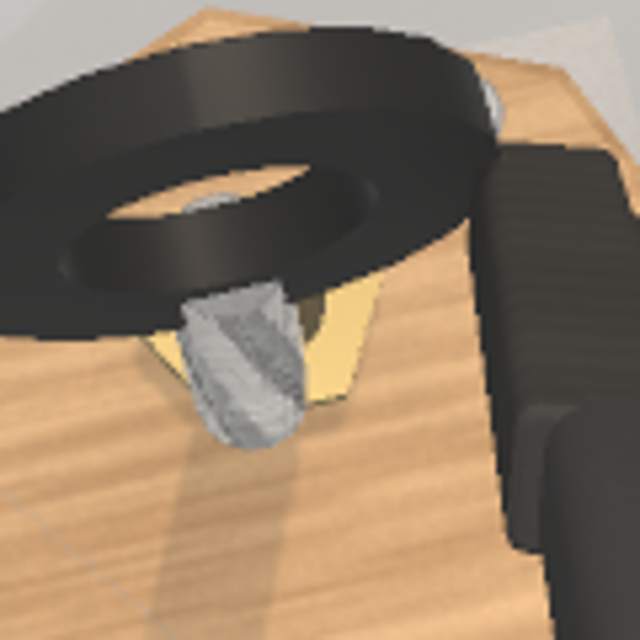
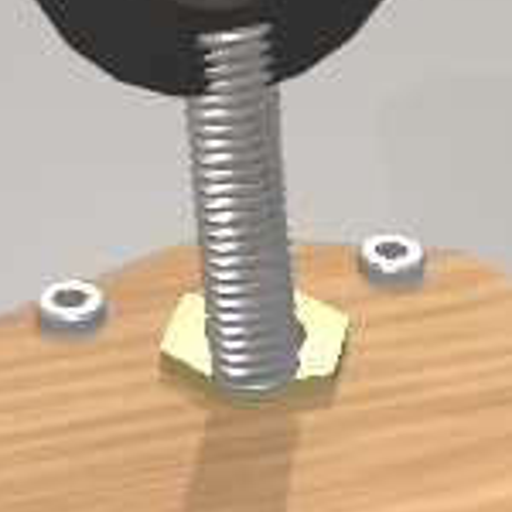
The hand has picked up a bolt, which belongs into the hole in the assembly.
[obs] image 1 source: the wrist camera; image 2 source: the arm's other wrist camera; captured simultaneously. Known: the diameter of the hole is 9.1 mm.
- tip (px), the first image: [251, 396]
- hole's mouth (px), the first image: [260, 300]
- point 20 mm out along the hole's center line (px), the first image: [272, 233]
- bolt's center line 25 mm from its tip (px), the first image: [229, 287]
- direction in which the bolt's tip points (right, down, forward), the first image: [0.06, 0.43, 0.90]
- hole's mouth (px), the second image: [255, 332]
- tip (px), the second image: [255, 370]
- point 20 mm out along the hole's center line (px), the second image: [261, 131]
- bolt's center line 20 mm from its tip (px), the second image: [237, 154]
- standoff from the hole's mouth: 0.6 mm
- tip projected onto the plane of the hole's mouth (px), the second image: [255, 376]
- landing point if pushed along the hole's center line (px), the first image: [251, 397]

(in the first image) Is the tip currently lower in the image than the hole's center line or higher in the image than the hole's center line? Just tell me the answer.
lower

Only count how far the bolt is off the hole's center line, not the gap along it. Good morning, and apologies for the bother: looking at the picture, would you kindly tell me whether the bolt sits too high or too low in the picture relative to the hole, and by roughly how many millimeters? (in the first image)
Too low, by 6.8 mm

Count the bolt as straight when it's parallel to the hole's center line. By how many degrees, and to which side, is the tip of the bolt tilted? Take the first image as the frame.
5° to the right

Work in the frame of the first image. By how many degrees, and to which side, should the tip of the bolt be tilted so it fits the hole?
5° to the left

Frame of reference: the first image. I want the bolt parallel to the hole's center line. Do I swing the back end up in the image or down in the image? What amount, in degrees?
5° down

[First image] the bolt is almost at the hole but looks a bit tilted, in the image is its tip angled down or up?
its tip is angled down.

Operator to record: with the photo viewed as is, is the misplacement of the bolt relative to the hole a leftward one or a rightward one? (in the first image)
Leftward
